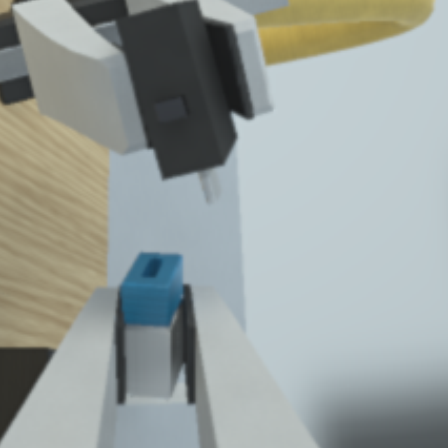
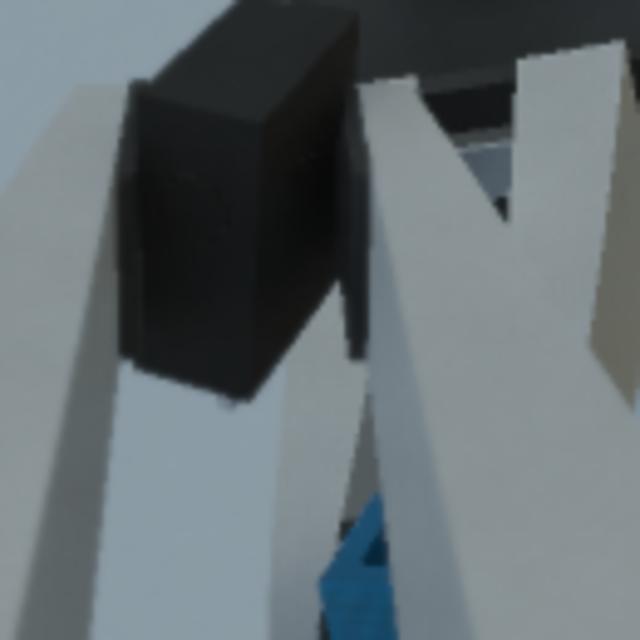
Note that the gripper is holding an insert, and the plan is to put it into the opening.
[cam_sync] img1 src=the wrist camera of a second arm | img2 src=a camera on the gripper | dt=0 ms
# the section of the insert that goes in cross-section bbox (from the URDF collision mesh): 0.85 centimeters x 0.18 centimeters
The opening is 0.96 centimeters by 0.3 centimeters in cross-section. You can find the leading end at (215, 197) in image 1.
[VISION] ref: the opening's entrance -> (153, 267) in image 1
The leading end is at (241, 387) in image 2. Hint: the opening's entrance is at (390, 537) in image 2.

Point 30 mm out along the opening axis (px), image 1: (148, 123)

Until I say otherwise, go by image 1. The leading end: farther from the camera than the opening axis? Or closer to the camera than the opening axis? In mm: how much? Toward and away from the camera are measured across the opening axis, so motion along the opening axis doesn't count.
Closer, 3.9 mm
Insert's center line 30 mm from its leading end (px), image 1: (170, 45)
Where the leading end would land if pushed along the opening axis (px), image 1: (215, 274)

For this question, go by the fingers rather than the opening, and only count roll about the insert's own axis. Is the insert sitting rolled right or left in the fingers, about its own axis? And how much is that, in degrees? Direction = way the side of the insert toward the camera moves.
Left, 23°

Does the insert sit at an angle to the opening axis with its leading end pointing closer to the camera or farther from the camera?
Closer

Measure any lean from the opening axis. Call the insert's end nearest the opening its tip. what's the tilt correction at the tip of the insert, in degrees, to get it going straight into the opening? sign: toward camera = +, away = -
-6°
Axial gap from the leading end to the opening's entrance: 16.1 mm
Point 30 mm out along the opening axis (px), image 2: (329, 271)
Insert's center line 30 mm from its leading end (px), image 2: (250, 121)
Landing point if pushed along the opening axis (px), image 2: (275, 520)

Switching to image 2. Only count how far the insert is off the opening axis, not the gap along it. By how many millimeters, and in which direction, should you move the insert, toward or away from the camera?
7.6 mm toward the camera
